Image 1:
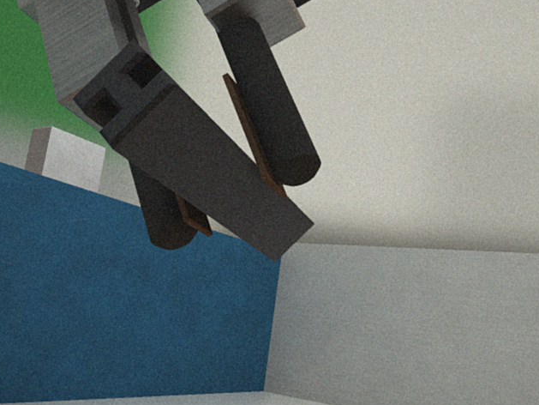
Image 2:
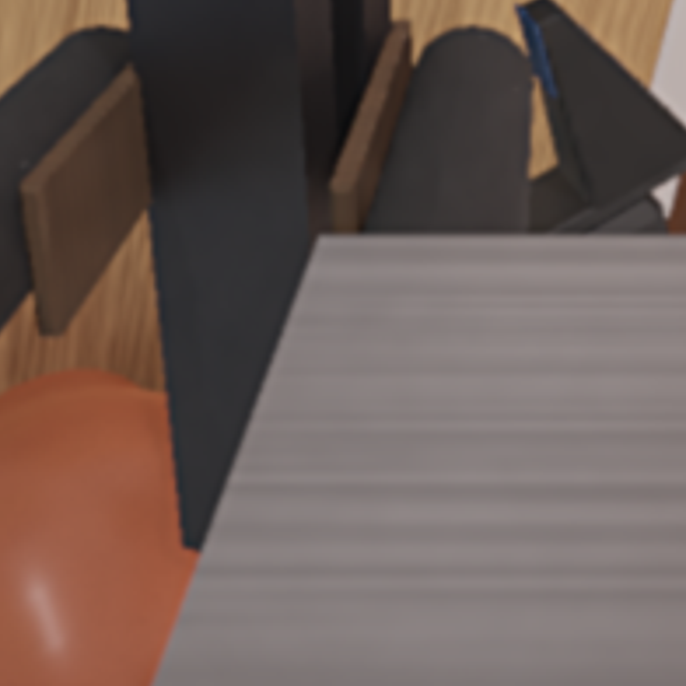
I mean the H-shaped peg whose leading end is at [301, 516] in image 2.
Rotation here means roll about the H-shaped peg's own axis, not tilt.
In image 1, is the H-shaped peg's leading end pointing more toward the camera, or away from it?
toward
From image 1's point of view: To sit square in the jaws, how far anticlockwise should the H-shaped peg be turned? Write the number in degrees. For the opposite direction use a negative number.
-19
